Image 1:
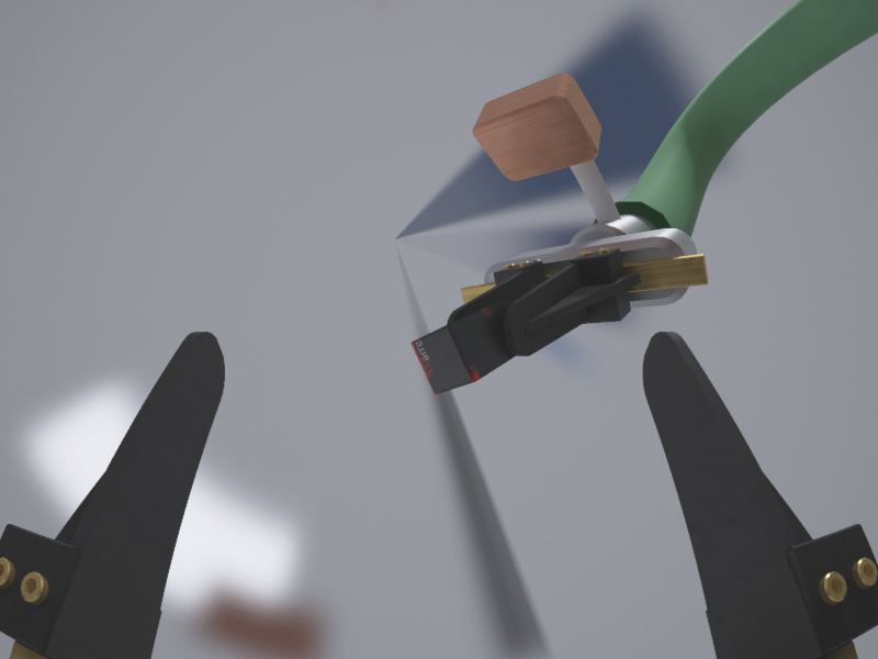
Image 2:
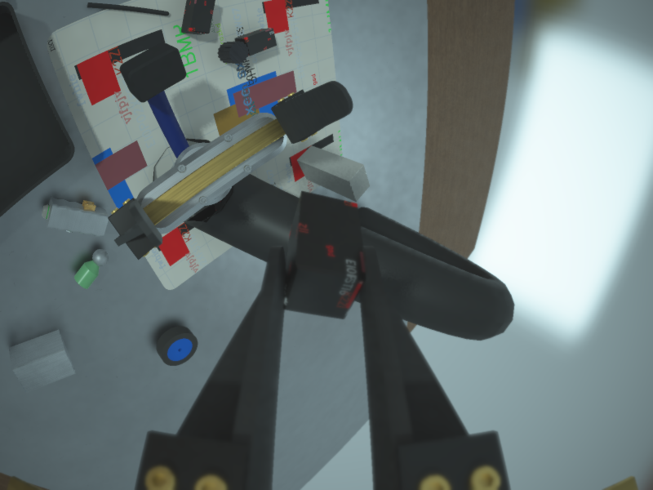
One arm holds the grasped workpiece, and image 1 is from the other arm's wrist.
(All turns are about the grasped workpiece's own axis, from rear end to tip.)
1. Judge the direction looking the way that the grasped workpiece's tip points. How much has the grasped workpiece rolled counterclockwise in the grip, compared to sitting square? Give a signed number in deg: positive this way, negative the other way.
-15
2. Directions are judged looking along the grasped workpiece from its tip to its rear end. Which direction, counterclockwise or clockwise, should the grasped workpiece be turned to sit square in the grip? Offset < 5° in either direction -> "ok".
Clockwise
